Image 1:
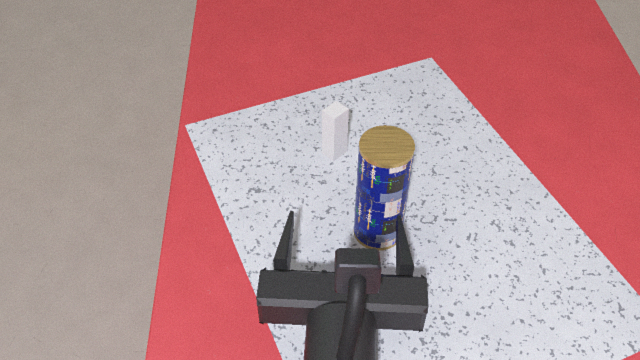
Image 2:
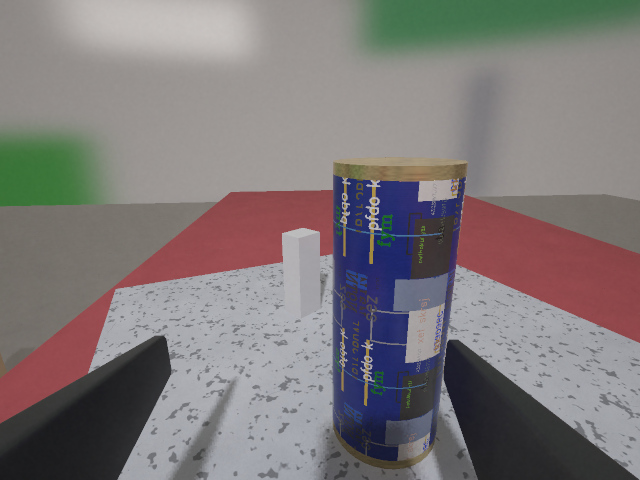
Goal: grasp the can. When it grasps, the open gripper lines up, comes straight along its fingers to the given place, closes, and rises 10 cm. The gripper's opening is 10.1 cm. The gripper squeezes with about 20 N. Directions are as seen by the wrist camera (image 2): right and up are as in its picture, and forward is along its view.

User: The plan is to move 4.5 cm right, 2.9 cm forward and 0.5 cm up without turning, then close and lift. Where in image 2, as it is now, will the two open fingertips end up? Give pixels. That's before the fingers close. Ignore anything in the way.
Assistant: [295, 321] and [519, 323]

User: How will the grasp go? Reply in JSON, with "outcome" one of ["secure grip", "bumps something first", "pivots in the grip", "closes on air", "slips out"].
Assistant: {"outcome": "secure grip"}
